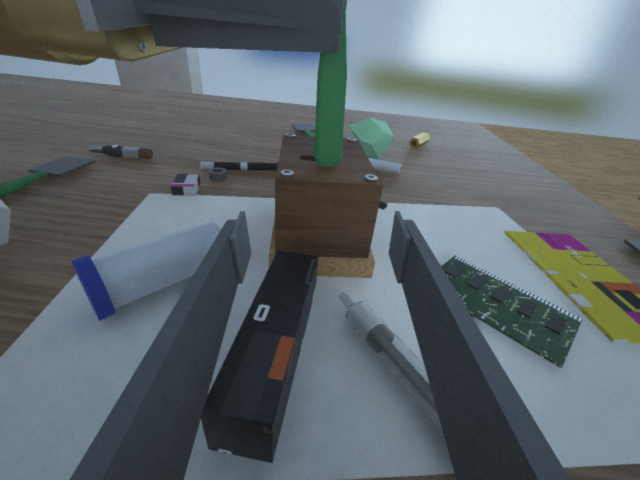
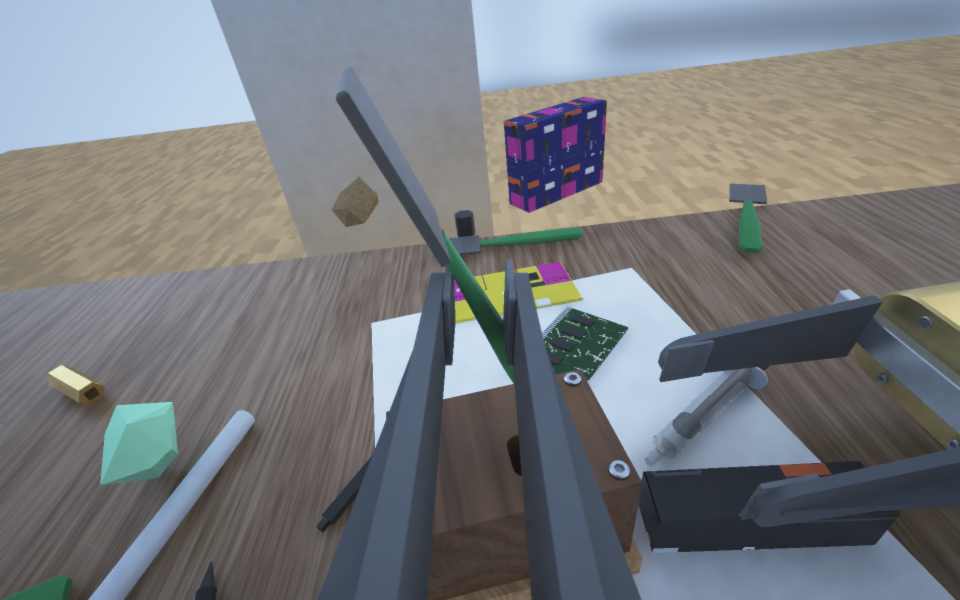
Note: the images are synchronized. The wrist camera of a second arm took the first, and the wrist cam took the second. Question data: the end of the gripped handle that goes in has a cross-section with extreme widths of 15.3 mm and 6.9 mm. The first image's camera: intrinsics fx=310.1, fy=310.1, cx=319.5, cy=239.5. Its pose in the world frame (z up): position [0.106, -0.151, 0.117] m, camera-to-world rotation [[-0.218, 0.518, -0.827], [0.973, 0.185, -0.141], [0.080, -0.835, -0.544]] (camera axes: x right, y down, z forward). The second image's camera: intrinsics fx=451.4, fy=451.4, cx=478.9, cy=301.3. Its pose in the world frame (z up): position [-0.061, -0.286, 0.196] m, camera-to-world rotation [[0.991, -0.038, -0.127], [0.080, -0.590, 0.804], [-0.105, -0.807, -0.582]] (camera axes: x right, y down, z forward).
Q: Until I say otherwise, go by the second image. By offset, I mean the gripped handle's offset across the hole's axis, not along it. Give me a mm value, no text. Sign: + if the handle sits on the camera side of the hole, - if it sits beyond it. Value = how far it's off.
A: -10.4
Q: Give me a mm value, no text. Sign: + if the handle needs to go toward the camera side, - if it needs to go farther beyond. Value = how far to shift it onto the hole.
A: 10.4
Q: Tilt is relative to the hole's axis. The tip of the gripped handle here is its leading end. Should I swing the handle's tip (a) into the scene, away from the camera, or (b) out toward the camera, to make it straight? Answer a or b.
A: b
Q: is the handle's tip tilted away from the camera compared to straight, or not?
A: yes
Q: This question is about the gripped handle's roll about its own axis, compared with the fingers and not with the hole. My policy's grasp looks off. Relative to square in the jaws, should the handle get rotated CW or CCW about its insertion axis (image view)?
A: CW
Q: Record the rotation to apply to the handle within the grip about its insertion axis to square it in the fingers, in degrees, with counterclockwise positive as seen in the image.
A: -13°
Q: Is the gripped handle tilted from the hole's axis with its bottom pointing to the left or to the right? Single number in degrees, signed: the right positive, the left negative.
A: 18
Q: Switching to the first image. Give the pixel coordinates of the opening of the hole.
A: (313, 158)
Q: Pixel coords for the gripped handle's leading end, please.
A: (327, 166)
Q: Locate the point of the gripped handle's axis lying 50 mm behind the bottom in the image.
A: (332, 65)
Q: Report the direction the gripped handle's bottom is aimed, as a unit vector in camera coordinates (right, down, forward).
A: [-0.05, 0.97, 0.24]
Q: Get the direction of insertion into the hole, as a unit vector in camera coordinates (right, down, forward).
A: [-0.08, 0.84, 0.54]
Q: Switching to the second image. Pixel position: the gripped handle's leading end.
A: (555, 428)
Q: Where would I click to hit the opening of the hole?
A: (521, 455)
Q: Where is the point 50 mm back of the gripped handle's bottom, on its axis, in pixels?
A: (502, 341)
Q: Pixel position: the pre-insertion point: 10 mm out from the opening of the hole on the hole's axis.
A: (520, 437)
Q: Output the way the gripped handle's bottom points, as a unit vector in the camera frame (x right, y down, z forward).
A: [0.42, 0.69, 0.59]
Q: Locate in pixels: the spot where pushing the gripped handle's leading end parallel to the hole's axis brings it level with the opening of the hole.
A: (555, 430)
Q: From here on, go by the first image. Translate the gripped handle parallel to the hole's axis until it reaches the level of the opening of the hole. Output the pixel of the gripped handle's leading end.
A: (327, 167)
